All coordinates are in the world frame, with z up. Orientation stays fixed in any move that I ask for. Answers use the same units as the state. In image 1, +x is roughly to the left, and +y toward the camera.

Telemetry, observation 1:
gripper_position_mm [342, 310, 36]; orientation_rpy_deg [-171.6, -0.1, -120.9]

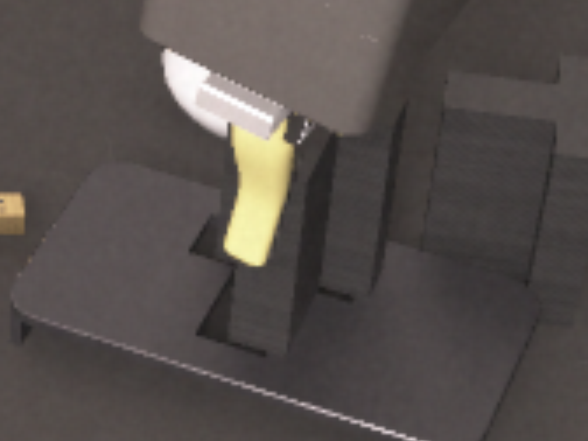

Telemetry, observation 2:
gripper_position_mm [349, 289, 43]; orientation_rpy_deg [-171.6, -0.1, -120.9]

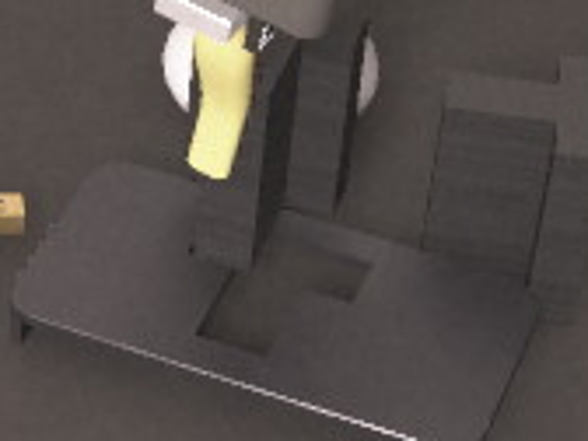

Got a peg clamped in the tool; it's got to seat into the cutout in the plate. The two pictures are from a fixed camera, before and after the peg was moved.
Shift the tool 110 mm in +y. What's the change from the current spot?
[0, 110, 0]
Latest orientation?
[-171.6, -0.1, -120.9]
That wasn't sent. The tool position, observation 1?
[342, 310, 36]
